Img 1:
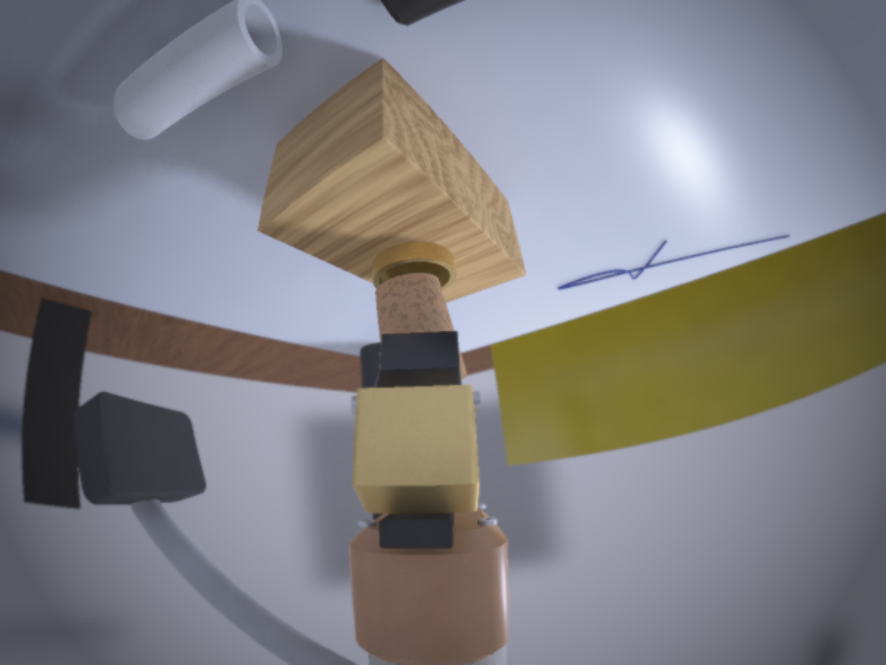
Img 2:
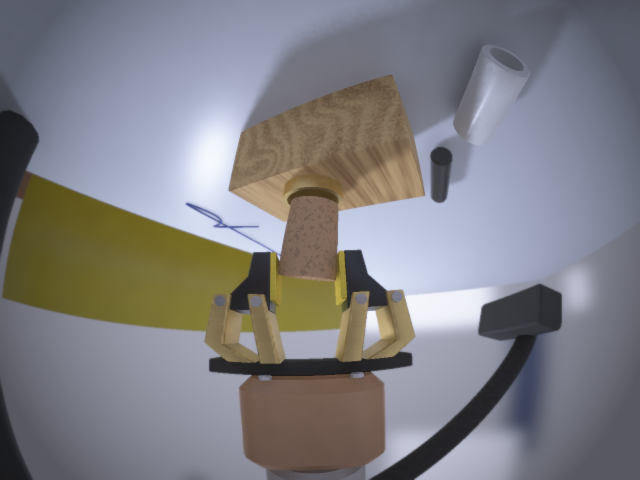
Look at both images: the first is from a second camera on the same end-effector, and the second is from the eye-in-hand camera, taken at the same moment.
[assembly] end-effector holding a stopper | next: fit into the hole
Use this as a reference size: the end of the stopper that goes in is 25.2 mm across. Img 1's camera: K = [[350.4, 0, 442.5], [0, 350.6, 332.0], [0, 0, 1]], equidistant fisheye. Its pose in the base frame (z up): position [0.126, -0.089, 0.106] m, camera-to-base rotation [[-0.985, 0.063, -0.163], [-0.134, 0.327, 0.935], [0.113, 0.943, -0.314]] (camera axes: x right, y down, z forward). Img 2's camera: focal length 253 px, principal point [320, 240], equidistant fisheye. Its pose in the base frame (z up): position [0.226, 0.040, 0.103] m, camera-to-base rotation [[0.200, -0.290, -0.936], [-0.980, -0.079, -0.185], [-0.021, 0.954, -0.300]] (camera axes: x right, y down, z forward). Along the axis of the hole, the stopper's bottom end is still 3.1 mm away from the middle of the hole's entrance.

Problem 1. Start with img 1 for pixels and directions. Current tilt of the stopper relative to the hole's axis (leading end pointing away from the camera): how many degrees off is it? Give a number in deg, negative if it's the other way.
-4
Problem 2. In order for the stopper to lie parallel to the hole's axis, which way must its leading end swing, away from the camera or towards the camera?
Away
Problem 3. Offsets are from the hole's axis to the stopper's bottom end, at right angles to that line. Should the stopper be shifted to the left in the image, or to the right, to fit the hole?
It should be shifted to the right.
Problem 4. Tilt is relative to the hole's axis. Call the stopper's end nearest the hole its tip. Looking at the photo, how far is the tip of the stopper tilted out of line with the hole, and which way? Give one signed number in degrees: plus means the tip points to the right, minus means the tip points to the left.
-6°
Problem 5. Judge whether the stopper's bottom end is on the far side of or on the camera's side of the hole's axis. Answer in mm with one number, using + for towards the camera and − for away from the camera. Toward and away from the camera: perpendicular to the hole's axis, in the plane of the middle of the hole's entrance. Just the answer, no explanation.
0.7
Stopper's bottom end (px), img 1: [407, 287]
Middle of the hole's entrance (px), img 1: [414, 279]
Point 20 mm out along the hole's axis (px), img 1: [419, 332]
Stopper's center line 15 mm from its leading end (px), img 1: [415, 327]
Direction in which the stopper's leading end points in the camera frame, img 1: [-0.22, -0.95, 0.24]
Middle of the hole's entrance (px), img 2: [313, 201]
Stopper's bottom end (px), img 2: [314, 204]
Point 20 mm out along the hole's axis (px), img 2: [311, 240]
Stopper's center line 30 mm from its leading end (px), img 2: [307, 267]
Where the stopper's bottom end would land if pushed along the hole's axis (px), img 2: [315, 199]
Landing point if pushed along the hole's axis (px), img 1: [406, 279]
